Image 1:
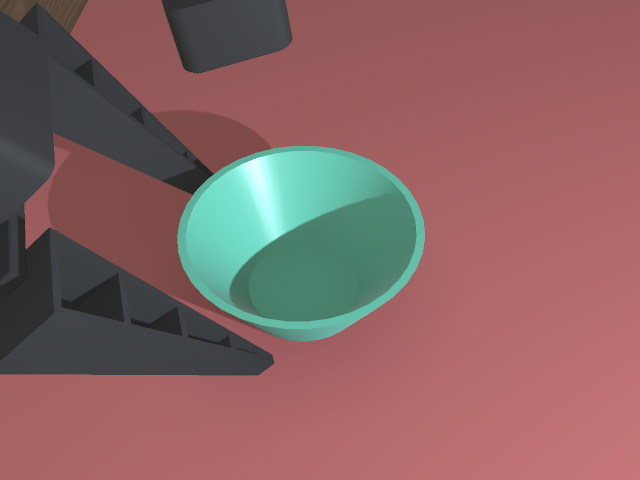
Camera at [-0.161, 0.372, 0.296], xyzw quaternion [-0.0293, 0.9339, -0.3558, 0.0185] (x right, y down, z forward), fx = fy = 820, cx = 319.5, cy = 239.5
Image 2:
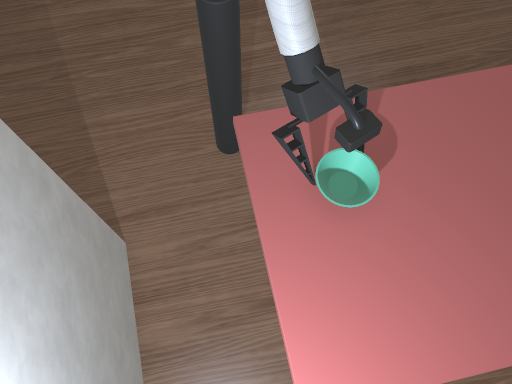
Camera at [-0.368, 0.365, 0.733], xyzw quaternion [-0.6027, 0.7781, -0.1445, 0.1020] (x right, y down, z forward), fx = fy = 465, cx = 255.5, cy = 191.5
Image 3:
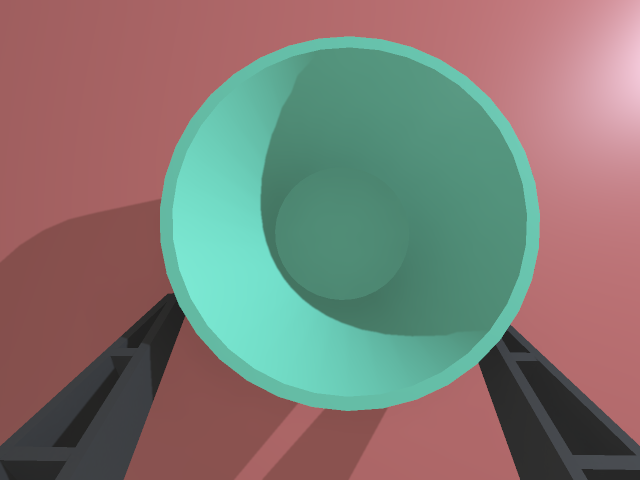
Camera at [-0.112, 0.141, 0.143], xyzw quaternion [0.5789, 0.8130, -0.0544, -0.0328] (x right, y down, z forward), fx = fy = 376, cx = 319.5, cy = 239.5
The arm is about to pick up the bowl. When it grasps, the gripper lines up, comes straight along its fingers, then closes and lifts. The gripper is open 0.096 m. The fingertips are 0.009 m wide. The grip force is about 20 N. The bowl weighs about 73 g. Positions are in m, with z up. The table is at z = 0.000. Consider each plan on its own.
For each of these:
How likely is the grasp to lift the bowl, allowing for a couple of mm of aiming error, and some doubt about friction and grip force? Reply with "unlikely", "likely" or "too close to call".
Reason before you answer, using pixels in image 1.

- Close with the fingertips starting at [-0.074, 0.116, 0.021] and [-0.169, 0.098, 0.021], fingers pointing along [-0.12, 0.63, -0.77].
Open fingertips: [179, 213] and [384, 195]
Their height above the table: 0.021 m
Way in: clear.
The fingers overlap it by 0.026 m from their tips.
They meet a corner or a slope.
That's too steep for friction to hold.
Answer: unlikely

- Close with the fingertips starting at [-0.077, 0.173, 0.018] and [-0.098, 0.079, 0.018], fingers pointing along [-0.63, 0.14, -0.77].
Open fingertips: [161, 318] and [240, 166]
Their height above the table: 0.018 m
Way in: clear.
Between the pads: nothing. They close 0.004 m to the side of it.
Answer: unlikely
